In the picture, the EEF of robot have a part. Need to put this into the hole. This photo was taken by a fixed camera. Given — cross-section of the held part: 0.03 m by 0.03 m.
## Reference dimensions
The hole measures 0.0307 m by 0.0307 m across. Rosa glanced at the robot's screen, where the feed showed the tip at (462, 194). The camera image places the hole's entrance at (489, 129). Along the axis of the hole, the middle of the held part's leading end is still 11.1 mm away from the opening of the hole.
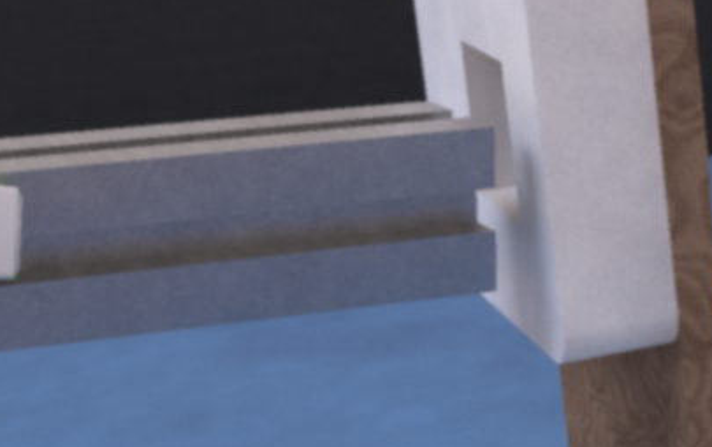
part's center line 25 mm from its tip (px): (334, 207)
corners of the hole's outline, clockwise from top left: (460, 39), (501, 62), (520, 223), (479, 192)
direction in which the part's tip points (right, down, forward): [0.91, -0.12, 0.40]
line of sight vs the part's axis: 68°
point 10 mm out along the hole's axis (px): (439, 138)
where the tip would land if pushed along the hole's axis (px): (520, 184)
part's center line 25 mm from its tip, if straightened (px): (330, 217)

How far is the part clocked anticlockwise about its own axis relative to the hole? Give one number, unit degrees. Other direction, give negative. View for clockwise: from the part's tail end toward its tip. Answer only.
-1

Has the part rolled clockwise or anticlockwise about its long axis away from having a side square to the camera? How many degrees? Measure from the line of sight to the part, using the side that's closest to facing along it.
13° clockwise

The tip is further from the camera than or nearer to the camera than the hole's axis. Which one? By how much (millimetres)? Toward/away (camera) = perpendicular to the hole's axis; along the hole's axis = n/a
16.8 mm nearer

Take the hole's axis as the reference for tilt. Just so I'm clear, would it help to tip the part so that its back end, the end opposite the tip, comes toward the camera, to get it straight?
No

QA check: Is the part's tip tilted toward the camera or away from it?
The tip is tilted 10° away from the camera.

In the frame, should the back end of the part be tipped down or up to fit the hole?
down

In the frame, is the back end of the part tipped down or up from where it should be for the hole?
up
